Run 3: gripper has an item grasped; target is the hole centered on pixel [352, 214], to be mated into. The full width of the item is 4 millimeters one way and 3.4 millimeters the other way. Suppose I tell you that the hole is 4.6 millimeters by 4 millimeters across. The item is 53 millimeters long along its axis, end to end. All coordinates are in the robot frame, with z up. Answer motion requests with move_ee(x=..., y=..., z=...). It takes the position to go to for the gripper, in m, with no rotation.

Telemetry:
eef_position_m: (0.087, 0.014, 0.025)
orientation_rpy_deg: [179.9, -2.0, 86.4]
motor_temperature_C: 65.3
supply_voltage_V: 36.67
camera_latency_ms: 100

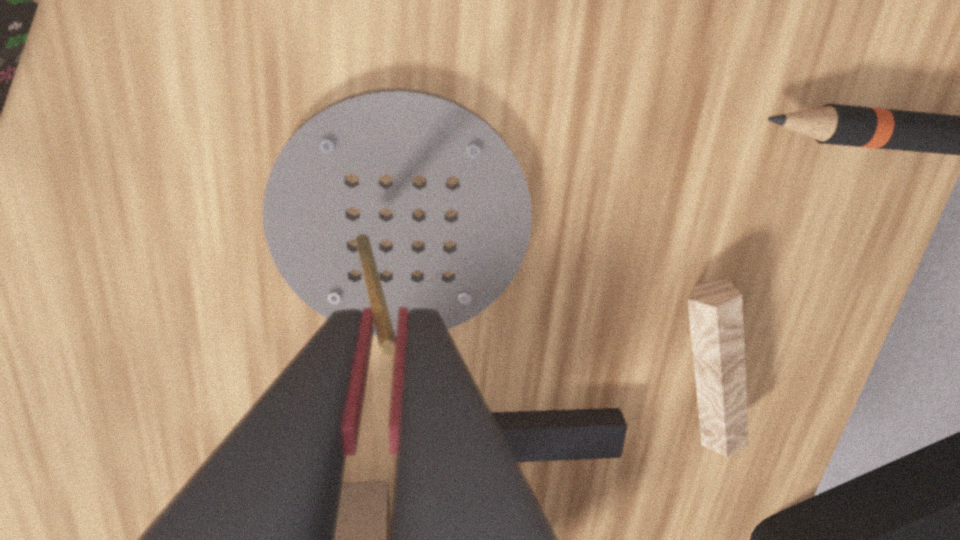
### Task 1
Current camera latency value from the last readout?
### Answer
100 ms

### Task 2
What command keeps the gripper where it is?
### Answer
move_ee(x=0.087, y=0.014, z=0.025)
